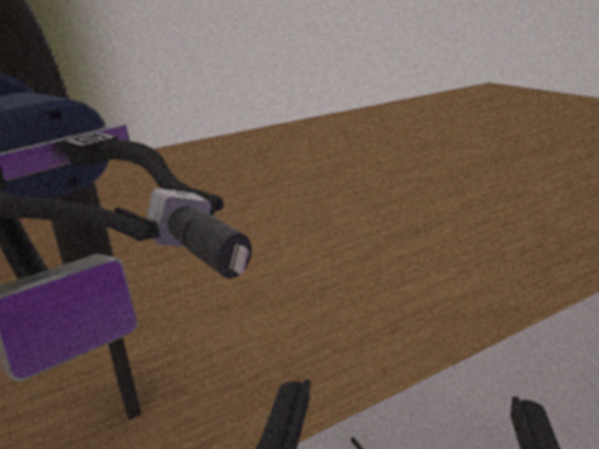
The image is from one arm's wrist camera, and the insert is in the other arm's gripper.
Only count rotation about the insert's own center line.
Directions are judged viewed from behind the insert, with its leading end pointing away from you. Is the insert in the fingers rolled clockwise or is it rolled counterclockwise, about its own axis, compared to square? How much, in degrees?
Counterclockwise, 24°
